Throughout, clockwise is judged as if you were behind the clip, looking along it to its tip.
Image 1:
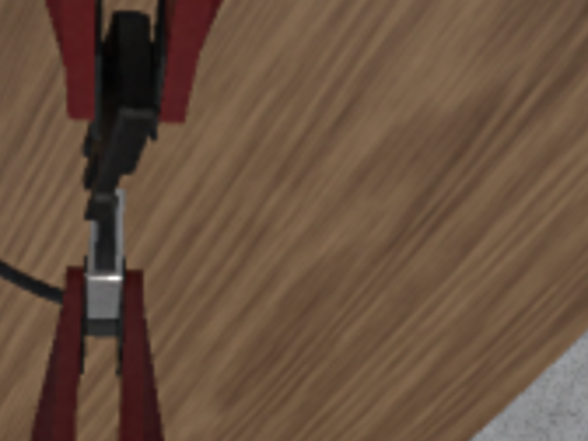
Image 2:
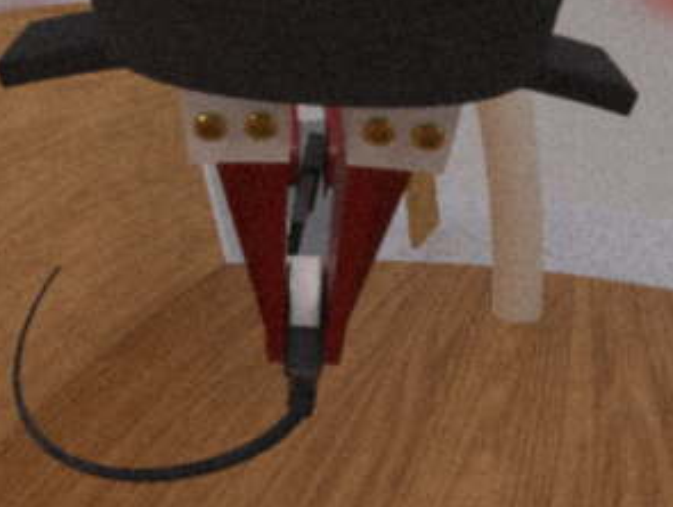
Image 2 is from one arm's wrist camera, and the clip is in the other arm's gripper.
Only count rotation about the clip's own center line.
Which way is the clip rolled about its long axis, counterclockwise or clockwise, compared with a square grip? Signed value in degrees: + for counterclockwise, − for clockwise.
4
